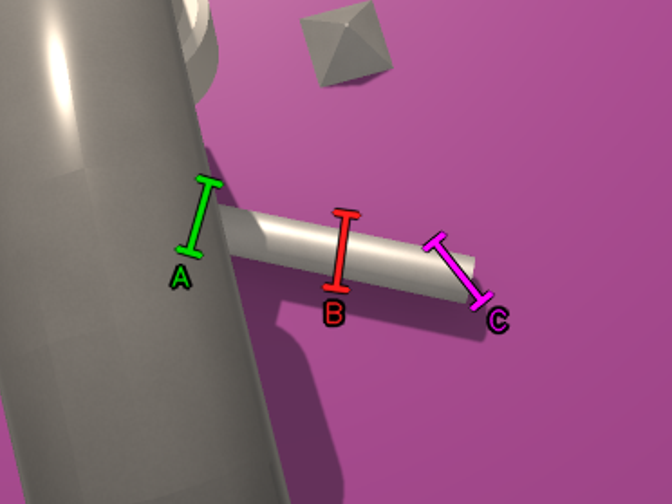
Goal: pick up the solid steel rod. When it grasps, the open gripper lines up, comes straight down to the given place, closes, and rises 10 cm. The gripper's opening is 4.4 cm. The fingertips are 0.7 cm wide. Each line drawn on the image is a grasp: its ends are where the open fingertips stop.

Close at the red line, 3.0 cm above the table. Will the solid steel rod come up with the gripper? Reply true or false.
false
